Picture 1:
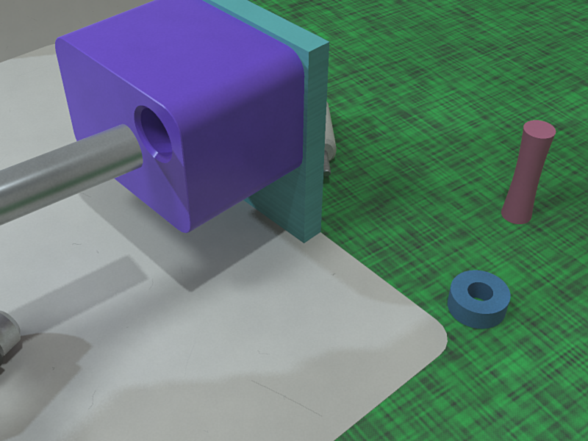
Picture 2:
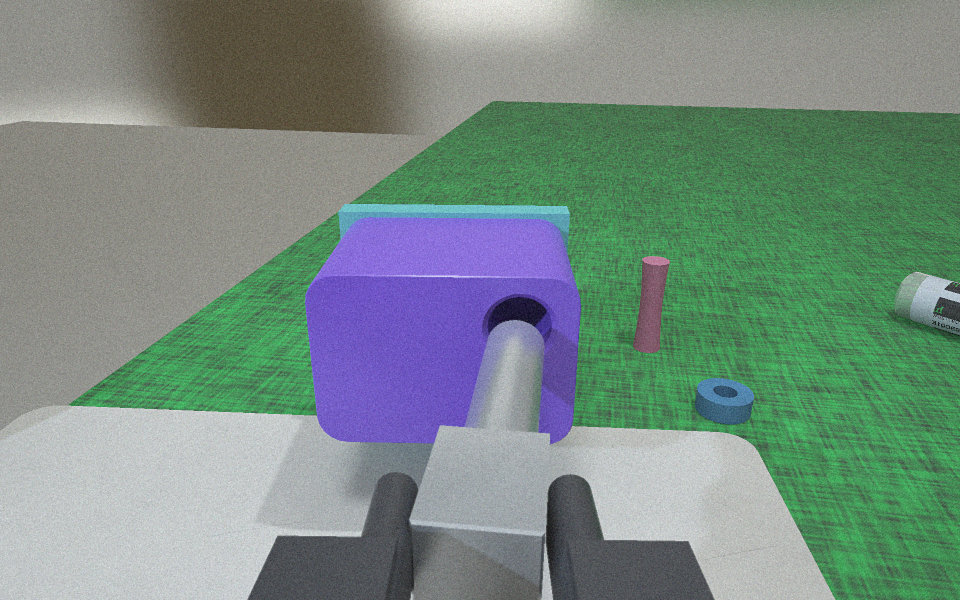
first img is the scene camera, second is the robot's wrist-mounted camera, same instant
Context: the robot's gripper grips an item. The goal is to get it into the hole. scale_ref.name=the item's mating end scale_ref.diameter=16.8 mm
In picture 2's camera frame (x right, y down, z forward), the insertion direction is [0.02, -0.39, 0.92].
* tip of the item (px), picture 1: [130, 146]
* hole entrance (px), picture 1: [152, 134]
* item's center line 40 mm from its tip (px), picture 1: [25, 188]
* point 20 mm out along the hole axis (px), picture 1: [106, 157]
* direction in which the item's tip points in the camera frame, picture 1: [0.78, -0.40, 0.48]
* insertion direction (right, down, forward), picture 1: [0.72, -0.46, 0.52]
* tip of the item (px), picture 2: [515, 346]
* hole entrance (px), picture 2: [519, 328]
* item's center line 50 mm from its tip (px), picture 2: [498, 446]
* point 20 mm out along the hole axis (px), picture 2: [522, 360]
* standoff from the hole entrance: 0.88 cm
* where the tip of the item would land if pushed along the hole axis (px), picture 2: [514, 333]
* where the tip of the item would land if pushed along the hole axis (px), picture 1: [150, 136]
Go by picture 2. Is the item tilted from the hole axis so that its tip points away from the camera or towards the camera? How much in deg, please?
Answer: away, 1 deg
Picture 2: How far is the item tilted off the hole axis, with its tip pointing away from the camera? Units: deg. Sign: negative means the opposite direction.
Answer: 1
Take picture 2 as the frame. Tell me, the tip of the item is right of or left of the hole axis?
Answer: left
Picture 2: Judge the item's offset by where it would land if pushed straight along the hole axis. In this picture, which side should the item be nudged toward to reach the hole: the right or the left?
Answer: It should be nudged toward the right.
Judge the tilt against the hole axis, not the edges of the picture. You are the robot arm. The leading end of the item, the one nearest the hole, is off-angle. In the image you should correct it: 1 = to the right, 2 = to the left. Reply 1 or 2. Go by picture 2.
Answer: 2
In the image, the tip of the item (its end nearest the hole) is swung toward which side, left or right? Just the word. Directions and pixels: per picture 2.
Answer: right
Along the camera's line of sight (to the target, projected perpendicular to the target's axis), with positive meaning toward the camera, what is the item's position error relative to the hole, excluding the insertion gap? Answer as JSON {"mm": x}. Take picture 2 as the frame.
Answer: {"mm": -1.3}
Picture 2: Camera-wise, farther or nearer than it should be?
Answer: Farther
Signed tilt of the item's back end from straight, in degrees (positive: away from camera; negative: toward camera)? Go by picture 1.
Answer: +4°
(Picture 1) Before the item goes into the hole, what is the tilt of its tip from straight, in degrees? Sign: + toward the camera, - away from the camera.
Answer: +4°
